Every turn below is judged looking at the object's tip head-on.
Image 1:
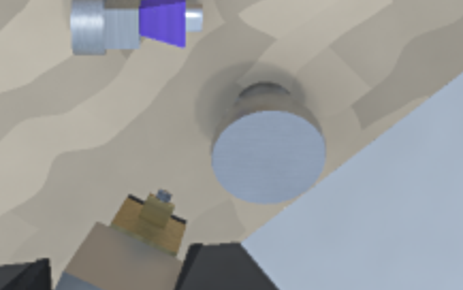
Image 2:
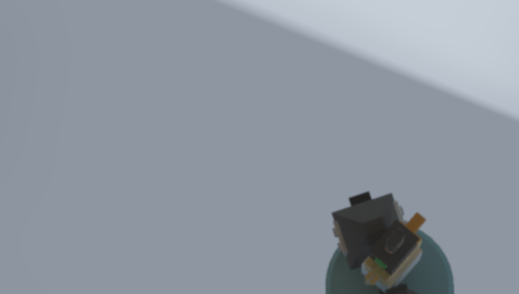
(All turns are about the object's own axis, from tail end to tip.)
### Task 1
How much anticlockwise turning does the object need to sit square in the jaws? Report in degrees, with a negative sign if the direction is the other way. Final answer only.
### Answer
-31

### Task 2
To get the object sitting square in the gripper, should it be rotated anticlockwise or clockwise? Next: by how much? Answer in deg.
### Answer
clockwise, 31°
